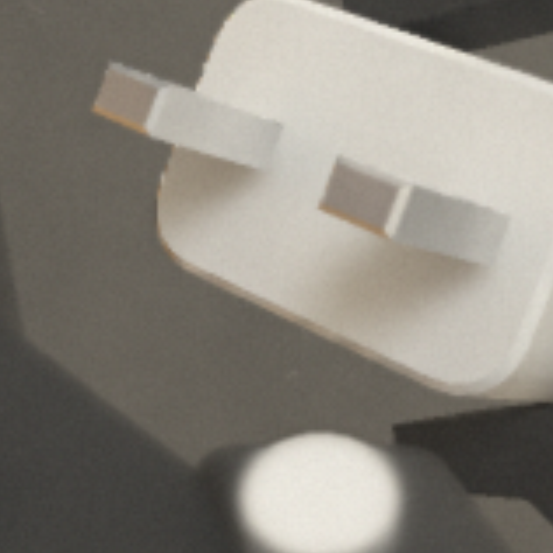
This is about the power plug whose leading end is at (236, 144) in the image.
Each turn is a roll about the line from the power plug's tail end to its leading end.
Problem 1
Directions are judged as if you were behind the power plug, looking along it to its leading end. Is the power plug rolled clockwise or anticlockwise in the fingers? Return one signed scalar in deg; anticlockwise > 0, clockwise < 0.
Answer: 28
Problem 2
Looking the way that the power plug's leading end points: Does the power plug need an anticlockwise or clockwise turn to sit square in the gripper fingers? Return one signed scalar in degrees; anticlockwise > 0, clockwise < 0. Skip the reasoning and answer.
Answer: -28
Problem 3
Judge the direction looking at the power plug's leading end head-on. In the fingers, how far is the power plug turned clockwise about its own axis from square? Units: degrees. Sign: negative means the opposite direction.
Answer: 28
